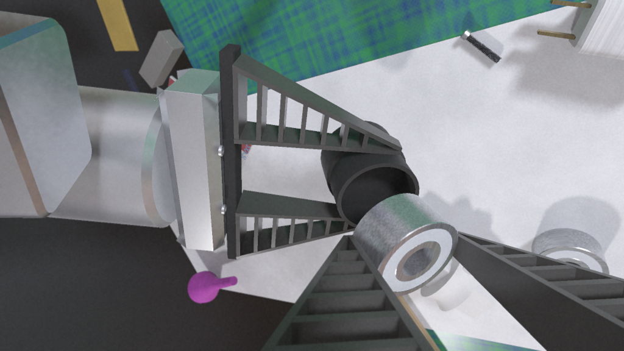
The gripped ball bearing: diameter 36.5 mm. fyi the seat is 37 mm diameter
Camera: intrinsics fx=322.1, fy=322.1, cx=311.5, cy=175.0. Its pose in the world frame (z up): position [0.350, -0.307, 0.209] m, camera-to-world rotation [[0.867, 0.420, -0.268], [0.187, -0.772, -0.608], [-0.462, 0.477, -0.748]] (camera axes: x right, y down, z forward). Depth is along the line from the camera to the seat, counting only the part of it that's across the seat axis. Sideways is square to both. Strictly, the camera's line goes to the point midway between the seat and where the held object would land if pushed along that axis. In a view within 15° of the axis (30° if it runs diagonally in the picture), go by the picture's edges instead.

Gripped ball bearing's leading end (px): (390, 230)
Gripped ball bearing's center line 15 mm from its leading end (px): (412, 255)
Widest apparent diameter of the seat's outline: 77 px
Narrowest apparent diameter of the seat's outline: 56 px
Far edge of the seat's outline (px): (389, 222)
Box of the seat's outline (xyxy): [341, 167, 415, 226]
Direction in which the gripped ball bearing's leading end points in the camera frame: [-0.39, -0.51, 0.77]
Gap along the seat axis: 26.0 mm
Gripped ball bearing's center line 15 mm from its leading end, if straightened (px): (403, 258)
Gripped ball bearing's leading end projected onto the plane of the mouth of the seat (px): (372, 192)
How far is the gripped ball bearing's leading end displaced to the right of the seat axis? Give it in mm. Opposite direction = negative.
-1.4
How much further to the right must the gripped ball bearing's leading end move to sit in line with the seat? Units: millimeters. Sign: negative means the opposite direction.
1.4
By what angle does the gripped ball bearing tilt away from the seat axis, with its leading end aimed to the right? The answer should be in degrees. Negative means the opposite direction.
-14
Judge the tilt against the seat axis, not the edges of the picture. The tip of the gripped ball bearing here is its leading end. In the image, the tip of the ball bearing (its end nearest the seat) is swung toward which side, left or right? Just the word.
left
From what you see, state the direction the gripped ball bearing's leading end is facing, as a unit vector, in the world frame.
[-0.75, -0.15, -0.64]
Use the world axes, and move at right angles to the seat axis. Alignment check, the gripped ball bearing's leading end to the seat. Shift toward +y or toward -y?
-y
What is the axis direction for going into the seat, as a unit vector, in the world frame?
[-0.57, -0.09, -0.82]
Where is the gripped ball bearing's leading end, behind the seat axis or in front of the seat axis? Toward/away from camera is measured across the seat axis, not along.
In front
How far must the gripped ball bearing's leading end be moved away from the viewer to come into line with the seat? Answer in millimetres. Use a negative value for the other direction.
5.5
